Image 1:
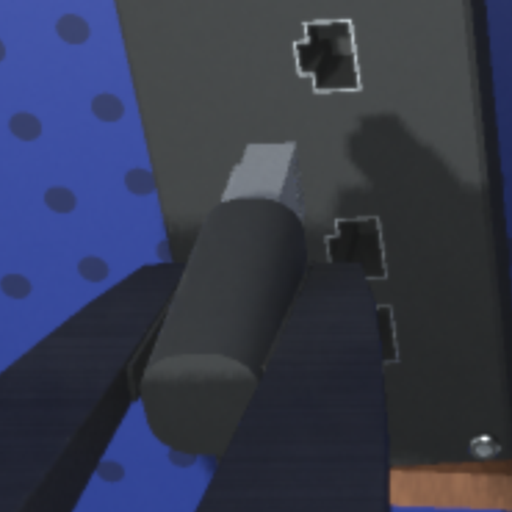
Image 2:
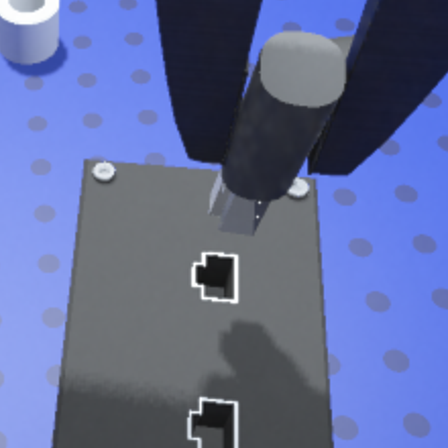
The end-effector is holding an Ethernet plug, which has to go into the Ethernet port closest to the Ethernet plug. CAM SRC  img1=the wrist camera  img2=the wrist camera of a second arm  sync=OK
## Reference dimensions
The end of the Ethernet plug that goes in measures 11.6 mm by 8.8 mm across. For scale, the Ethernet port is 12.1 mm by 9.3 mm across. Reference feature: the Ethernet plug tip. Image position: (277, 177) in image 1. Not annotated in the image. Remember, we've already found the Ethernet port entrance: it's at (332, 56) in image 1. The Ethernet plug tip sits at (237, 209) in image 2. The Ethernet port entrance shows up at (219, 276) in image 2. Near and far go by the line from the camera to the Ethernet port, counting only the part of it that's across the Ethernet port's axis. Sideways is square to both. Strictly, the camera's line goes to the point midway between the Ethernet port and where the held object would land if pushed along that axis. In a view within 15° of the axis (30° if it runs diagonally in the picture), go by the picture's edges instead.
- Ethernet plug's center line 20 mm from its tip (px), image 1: (248, 266)
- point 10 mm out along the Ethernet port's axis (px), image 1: (321, 81)
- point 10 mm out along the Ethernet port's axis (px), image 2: (227, 254)
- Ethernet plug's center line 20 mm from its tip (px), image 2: (263, 153)
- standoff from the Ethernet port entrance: 33.4 mm
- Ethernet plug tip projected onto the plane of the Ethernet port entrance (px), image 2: (209, 291)
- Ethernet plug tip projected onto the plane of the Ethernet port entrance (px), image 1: (322, 80)
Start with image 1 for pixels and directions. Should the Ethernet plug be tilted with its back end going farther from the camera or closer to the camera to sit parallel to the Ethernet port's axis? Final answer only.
closer
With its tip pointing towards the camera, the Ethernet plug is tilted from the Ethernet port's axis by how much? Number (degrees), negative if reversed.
3.2
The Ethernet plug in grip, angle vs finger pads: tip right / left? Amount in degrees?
3.5 deg left
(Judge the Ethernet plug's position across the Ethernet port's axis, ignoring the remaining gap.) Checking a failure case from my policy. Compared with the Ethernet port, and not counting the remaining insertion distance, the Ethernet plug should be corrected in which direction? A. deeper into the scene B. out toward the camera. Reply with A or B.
B
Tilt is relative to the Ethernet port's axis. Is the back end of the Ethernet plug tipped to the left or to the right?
right
